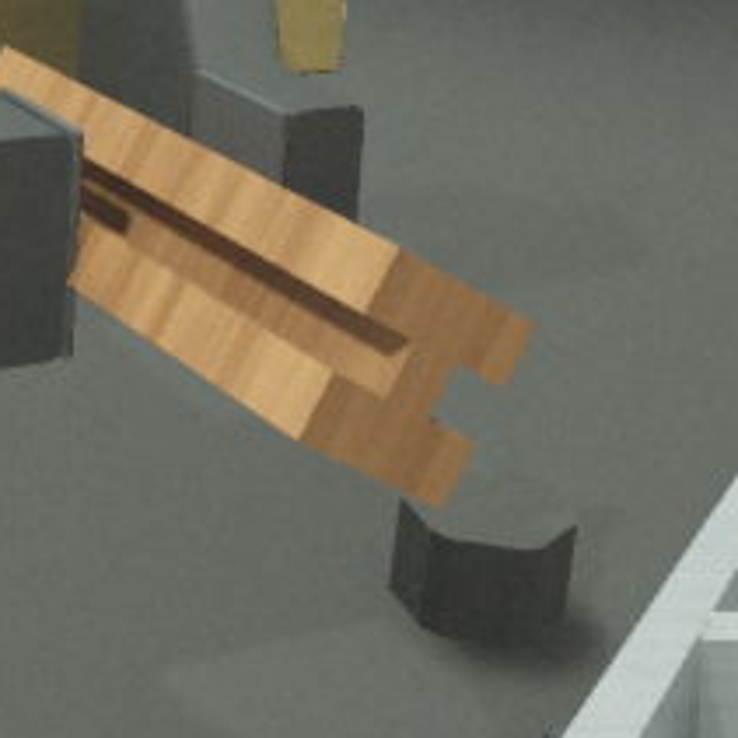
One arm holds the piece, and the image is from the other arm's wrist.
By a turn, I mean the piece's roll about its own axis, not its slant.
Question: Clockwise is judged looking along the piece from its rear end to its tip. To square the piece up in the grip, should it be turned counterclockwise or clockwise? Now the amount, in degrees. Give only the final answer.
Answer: 30.0° clockwise

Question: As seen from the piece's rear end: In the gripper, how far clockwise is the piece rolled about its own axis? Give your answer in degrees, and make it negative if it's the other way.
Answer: -30.0
